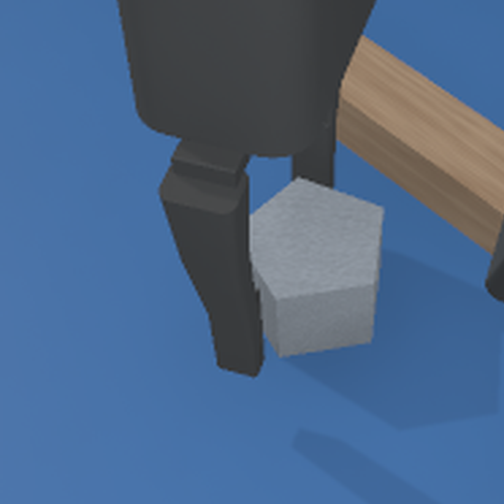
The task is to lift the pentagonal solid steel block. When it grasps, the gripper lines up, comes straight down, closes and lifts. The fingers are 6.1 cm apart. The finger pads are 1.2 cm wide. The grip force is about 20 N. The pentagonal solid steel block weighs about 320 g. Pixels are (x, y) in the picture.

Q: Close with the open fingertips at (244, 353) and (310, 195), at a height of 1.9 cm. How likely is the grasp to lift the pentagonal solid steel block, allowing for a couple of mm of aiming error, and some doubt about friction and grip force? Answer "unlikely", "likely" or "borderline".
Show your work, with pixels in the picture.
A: Way in: clear.
The fingers overlap it by 1.2 cm from their tips.
Width at the pads: 4.2 cm
Once gripped, the pads press on it about 20° from head-on.
Weight: about 320 g
Center of mass: (313, 269), 0.9 cm horizontally from the middle of where it's gripped
The pads can hold that.
Answer: likely
